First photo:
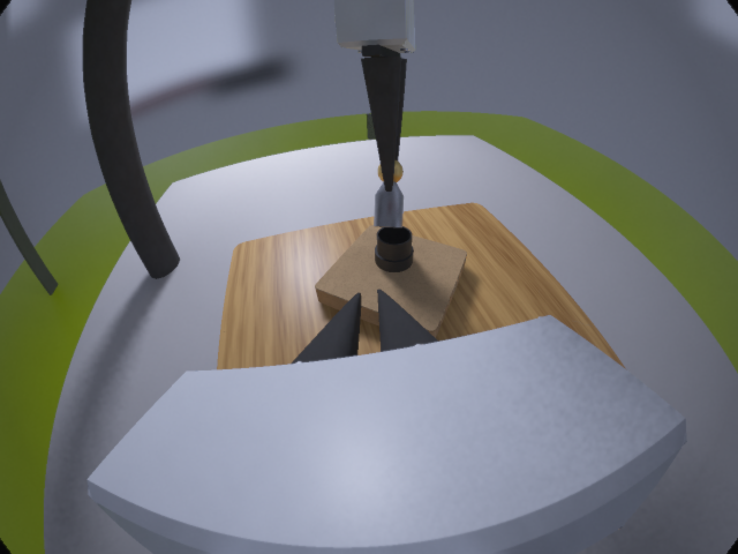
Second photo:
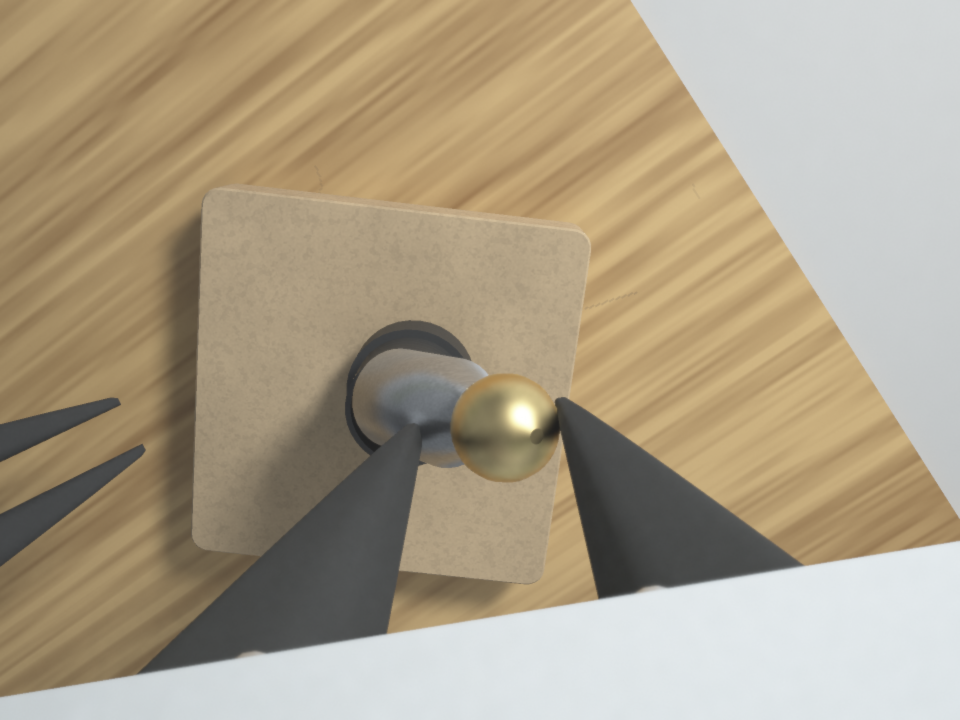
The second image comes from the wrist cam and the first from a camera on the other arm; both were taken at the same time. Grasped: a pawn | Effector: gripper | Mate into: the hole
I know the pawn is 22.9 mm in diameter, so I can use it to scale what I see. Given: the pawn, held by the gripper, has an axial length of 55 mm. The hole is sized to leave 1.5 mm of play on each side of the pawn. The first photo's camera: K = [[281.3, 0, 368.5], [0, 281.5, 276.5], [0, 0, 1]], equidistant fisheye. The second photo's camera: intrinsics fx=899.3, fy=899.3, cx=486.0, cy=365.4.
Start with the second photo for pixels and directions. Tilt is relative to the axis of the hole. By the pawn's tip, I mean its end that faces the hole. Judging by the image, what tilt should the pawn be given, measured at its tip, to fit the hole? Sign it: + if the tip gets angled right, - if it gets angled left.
28°
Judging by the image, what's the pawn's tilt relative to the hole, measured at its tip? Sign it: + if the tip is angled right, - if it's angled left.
-28°
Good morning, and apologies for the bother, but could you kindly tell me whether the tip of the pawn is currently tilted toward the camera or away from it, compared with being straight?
Away
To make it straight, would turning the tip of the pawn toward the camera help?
Yes
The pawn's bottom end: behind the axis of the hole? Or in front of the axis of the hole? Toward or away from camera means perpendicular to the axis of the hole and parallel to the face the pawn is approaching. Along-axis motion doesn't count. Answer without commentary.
In front
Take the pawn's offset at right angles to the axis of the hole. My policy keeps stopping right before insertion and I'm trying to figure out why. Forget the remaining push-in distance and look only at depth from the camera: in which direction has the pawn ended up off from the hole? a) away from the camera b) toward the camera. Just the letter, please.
b
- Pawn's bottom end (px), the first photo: (388,227)
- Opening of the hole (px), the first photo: (394,234)
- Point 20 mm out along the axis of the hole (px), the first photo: (394,212)
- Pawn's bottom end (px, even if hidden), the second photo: (397,398)
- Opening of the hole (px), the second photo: (404,410)
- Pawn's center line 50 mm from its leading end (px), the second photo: (520,431)
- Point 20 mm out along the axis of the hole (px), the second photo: (396,439)
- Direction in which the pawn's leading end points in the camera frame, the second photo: [-0.53, -0.09, 0.84]
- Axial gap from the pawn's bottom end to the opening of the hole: 6.2 mm
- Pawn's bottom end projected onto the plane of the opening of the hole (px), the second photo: (400,390)
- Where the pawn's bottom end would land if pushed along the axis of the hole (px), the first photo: (388,233)
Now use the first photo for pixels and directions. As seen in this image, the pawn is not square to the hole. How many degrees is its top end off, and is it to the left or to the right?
2 degrees, to the right
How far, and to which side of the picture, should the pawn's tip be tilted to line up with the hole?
2° to the right
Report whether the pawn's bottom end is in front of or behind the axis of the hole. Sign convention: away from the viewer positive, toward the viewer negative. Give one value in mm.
0.5
